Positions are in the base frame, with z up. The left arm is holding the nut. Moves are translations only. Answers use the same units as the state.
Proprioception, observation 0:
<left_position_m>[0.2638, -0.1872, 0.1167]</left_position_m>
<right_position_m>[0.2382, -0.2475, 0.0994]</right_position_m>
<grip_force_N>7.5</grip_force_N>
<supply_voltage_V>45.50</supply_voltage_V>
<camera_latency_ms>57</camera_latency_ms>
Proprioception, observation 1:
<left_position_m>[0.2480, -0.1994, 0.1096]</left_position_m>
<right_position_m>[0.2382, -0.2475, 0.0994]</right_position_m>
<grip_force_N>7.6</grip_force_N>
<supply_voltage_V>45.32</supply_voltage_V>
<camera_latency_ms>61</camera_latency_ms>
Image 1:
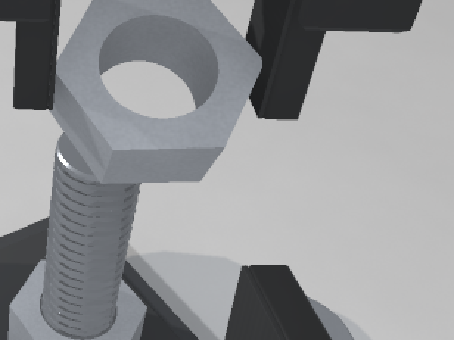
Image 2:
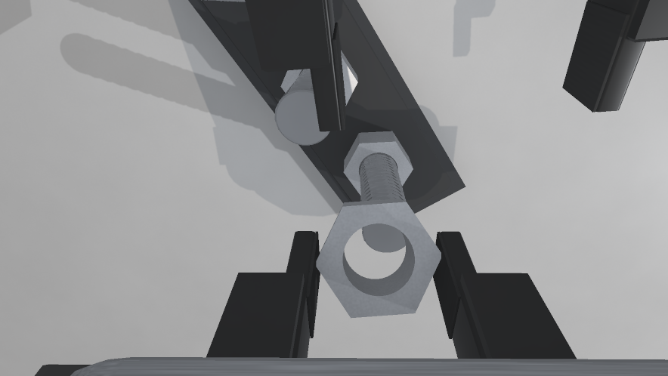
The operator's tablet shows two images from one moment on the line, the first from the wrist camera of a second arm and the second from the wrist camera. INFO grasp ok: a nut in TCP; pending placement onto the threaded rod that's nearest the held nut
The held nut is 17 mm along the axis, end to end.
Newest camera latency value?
61 ms

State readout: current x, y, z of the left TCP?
[0.2480, -0.1994, 0.1096]

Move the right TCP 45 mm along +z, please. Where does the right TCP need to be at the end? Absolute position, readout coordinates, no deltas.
[0.2382, -0.2475, 0.1444]

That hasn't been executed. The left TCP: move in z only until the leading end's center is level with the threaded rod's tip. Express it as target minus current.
[0.0000, 0.0000, -0.0160]
